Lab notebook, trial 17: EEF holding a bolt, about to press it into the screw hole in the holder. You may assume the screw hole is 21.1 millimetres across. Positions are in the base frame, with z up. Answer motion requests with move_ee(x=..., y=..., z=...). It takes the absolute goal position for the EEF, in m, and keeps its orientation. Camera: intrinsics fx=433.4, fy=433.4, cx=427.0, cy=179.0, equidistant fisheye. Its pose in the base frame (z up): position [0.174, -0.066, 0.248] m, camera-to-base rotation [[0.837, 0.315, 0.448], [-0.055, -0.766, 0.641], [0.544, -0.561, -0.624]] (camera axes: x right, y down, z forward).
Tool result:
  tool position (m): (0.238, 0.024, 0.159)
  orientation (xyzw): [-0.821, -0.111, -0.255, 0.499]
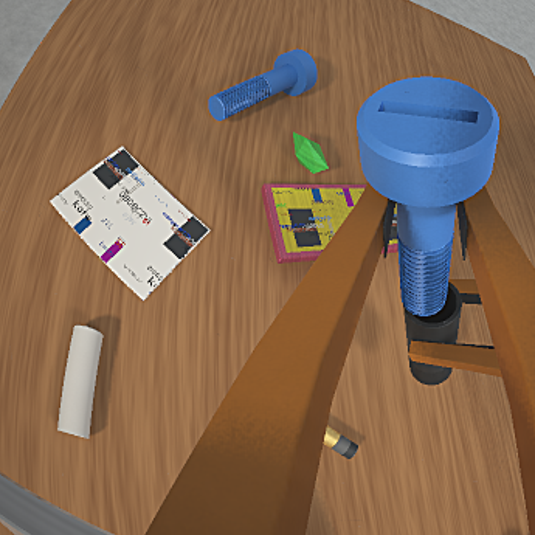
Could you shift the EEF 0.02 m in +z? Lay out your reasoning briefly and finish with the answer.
Now at (0.238, 0.024, 0.159)
Move by (0.000, 0.000, 0.020)
x: 0.238 + 0.000 = 0.238
y: 0.024 + 0.000 = 0.024
z: 0.159 + 0.020 = 0.179
Final answer: move_ee(x=0.238, y=0.024, z=0.179)

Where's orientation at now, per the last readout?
[-0.821, -0.111, -0.255, 0.499]
